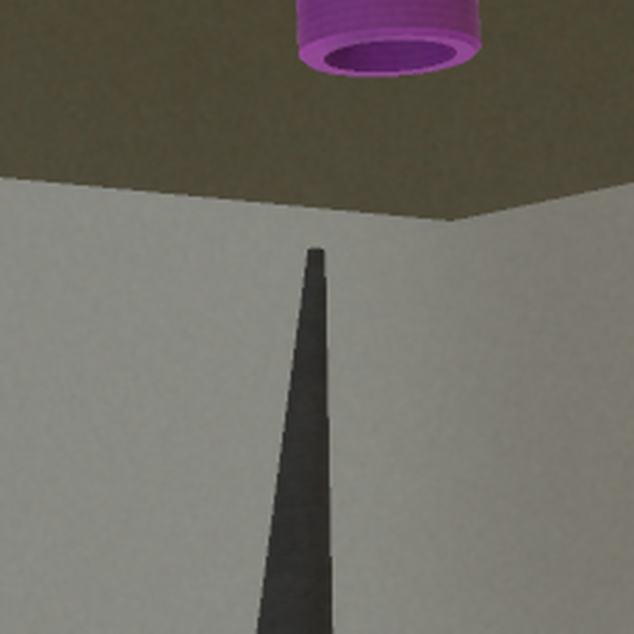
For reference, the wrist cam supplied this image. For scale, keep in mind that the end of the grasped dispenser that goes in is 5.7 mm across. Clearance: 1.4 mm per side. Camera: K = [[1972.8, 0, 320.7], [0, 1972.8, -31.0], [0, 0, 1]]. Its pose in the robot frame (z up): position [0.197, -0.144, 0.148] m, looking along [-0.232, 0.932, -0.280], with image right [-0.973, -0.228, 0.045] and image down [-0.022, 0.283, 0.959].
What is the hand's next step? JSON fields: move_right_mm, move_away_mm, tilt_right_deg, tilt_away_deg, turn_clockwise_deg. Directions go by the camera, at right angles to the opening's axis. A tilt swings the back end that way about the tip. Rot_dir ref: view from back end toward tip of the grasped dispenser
{"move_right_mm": 5.3, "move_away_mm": -2.0, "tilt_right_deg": 5, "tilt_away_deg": 20, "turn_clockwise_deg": 0}
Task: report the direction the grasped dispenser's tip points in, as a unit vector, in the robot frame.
[-0.17, 0.31, -0.93]
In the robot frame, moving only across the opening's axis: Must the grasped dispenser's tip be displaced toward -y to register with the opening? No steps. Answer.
yes
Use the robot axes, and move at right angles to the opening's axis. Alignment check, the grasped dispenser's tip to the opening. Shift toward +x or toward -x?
-x
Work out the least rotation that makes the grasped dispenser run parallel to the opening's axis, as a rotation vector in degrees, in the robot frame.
[-18, -10, 0]
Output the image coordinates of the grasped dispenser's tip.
(316, 251)
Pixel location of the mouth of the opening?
(390, 56)
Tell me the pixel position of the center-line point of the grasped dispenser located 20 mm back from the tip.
(298, 564)
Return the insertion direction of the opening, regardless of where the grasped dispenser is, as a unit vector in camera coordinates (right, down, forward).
[-0.04, -0.96, 0.28]
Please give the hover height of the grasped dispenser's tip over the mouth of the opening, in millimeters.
11.9 mm
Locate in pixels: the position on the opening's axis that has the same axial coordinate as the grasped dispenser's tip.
(400, 243)
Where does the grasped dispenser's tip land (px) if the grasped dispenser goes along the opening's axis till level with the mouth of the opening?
(308, 68)
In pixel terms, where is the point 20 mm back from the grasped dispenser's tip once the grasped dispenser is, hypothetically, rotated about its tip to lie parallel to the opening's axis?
(331, 584)
